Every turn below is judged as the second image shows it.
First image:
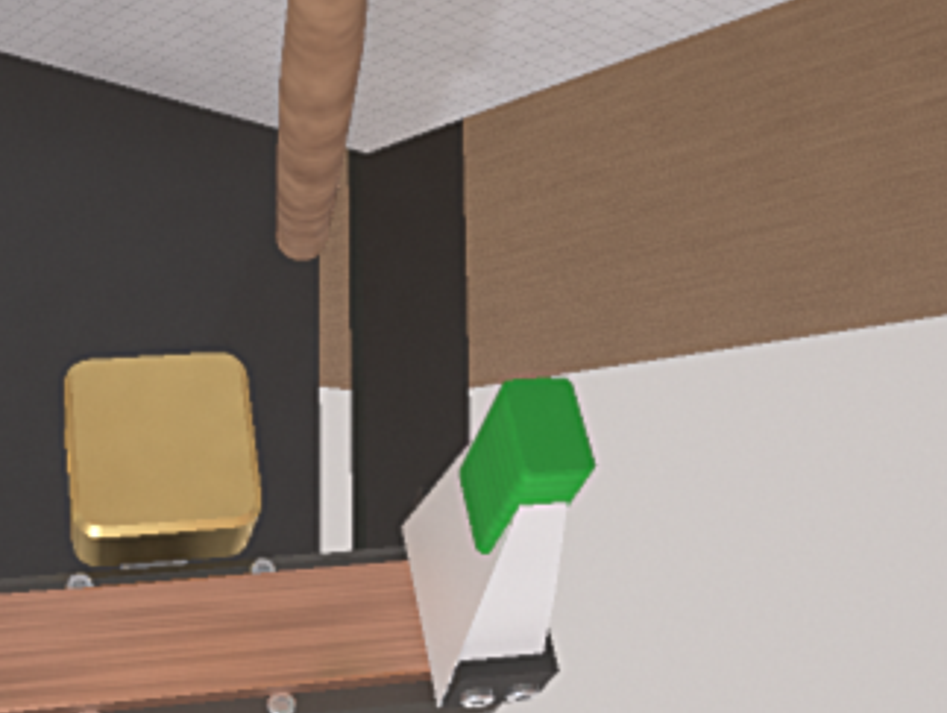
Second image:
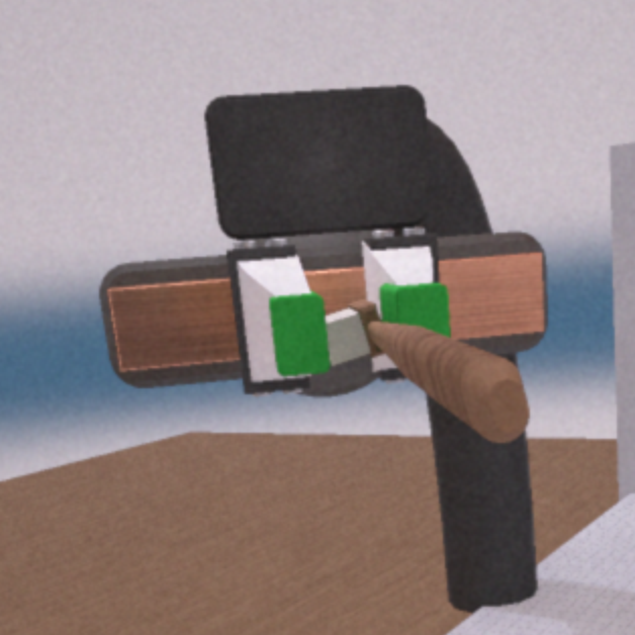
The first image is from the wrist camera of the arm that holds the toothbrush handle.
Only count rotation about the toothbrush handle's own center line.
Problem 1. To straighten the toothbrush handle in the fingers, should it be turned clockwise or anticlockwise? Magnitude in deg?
clockwise, 13°
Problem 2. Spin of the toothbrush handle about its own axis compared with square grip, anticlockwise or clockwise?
anticlockwise
